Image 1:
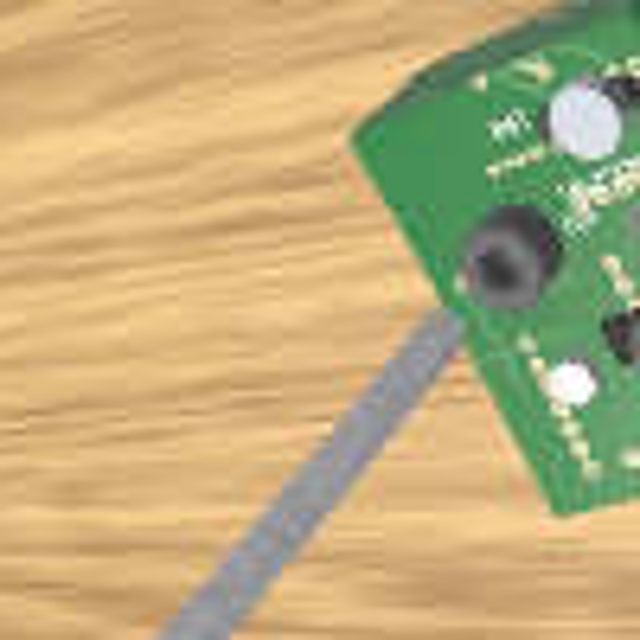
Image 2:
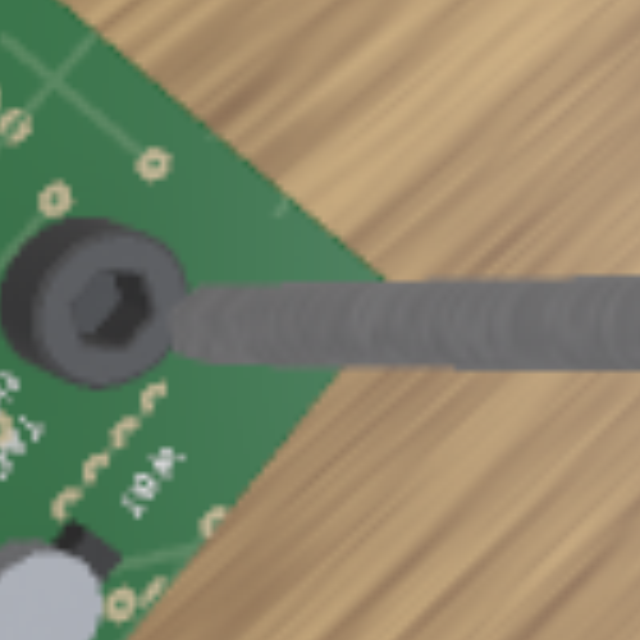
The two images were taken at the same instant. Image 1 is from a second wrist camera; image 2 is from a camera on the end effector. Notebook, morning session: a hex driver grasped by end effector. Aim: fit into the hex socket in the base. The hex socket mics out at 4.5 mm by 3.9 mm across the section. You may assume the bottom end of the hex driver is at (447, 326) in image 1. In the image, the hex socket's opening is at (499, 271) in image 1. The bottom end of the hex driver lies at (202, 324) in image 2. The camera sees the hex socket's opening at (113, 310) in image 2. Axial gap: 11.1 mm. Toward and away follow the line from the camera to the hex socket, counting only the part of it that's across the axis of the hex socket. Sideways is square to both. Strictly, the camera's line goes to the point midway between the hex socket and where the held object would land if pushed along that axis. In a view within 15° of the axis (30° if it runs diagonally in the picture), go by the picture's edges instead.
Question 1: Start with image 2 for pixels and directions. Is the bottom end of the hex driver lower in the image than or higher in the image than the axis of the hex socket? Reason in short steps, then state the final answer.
Leading end at (202, 324), hex socket at (113, 310)
Gap along the axis ≈ 11.1 mm
Pushed straight in, it lands at (127, 293)
Its miss has a component of 20.4 px toward the top of the picture
Scale that way ≈ 19.46 px/mm
Offset = 20.4 / 19.46 = 1.0 mm
Answer: Higher

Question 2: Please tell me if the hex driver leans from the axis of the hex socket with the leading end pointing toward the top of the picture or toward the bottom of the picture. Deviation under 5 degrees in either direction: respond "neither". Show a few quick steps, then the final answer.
Leading end at (202, 324)
30 mm back along its center line: (458, 324)
If it were straight, that would be at (440, 423)
The difference has a component of 98.9 px toward the top of the picture
At about 22.61 px/mm, that's 98.9 / 22.61 = 4.4 mm
Its tail end leans asin(4.4 / 30) = 8° that way, so its leading end points toward the bottom of the picture
Answer: Down

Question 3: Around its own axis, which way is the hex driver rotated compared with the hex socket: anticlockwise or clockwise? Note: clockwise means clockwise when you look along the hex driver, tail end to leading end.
Clockwise
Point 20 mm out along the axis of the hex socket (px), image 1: (419, 369)
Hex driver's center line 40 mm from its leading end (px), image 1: (218, 608)
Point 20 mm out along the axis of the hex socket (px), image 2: (252, 369)
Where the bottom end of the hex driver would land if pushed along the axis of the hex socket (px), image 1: (490, 275)
